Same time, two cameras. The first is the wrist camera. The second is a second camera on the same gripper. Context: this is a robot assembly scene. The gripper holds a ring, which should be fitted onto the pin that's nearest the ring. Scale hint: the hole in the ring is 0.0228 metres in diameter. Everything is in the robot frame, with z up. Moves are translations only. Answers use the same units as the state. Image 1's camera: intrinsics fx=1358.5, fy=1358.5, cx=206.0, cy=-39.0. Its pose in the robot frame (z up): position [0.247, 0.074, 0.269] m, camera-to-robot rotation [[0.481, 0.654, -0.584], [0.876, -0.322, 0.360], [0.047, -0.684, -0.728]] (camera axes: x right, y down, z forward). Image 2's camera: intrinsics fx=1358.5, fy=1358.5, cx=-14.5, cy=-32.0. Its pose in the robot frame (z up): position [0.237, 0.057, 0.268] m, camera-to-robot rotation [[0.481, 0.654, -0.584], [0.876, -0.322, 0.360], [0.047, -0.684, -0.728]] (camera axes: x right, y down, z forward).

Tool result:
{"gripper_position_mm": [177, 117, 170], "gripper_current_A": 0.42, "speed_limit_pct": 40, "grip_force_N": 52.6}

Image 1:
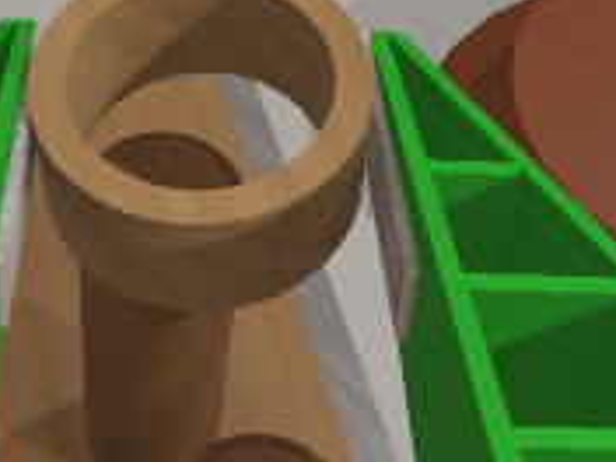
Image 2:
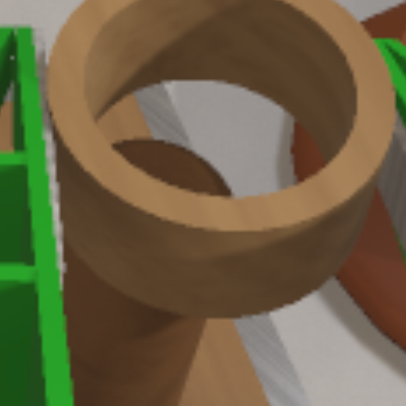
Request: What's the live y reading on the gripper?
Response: 117
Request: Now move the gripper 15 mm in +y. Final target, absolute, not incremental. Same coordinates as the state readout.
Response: [177, 132, 170]
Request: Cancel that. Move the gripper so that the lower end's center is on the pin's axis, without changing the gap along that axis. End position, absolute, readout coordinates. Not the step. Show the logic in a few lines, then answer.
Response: Now at [177, 117, 170]
Move by [-3, -3, 0]
x: 177 - 3 = 174
y: 117 - 3 = 114
z: 170 + 0 = 170
Final answer: [174, 114, 170]
